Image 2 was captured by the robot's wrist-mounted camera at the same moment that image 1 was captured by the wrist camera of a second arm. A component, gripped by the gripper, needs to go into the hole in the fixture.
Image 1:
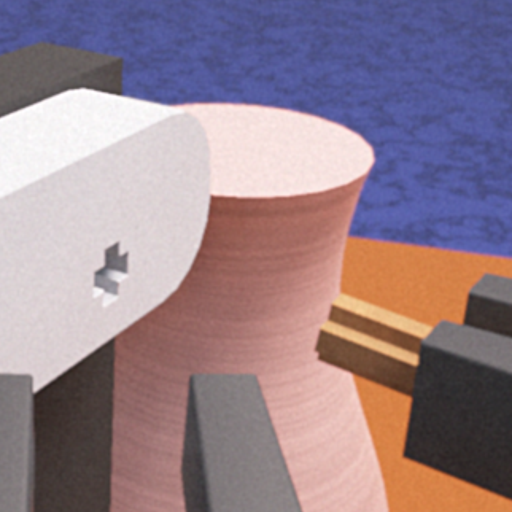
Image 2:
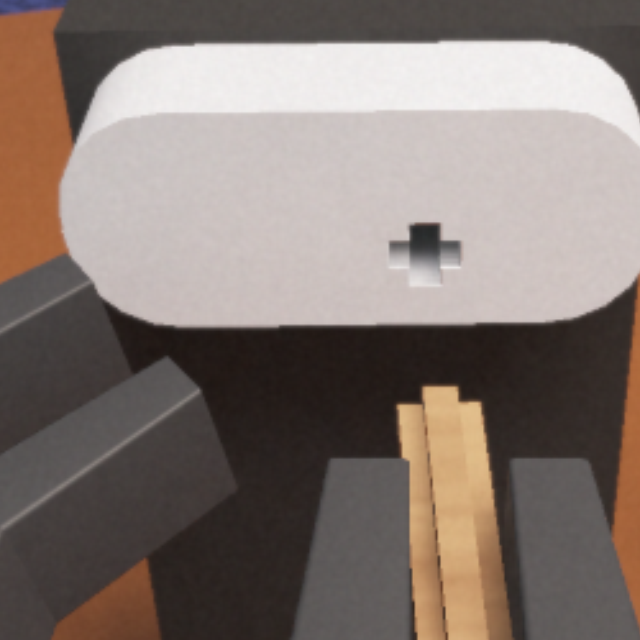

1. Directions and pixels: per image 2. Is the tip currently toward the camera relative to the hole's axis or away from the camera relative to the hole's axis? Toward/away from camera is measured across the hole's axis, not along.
toward

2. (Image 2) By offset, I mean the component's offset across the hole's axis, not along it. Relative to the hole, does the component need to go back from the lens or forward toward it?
Back from the lens, 1.0 mm.

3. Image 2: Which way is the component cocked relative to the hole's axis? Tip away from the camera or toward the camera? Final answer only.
toward

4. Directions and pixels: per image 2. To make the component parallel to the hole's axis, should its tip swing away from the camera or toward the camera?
away

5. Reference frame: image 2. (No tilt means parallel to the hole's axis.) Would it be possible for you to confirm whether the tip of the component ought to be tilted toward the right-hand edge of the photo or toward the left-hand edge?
It ought to be tilted toward the right-hand edge.

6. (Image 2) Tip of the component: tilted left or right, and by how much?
Left by 3.2°

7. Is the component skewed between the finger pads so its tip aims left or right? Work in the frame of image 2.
left

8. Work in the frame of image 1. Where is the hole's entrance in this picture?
(111,273)

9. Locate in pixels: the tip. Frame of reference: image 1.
(328,326)

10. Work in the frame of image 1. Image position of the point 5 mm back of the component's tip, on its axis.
(370,342)

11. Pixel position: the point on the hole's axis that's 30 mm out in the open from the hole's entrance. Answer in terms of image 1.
(333,340)

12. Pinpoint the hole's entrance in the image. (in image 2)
(424,254)

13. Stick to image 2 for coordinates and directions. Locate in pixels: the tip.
(438,415)

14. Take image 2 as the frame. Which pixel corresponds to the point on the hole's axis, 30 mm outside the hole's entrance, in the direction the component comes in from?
(428,431)

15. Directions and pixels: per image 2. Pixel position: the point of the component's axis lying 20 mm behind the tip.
(457,591)

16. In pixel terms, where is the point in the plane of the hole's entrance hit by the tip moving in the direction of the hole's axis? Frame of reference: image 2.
(433,246)

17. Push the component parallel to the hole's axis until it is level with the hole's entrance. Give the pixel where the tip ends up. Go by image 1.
(115,263)
